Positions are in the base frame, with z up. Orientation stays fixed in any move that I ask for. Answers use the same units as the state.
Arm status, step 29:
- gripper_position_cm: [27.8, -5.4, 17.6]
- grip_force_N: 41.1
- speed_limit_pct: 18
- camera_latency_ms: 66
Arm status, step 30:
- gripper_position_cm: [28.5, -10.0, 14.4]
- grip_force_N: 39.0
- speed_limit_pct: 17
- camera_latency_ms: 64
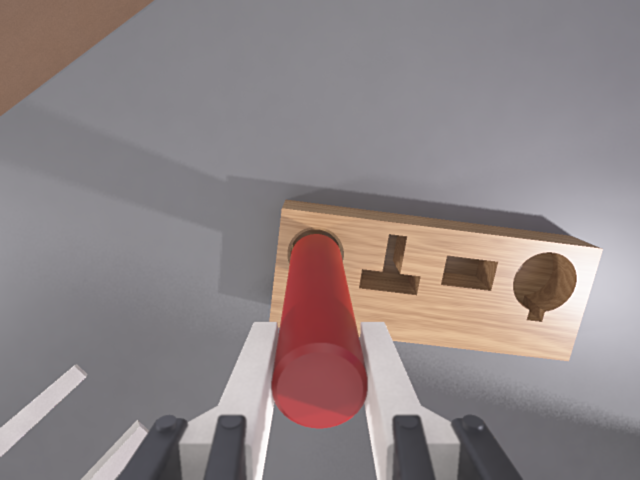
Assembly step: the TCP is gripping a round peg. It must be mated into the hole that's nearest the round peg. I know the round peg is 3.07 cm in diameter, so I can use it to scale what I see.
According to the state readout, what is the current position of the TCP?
[28.5, -10.0, 14.4]
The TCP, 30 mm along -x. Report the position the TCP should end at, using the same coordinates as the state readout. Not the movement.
[25.5, -10.0, 14.4]
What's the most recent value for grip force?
39.0 N
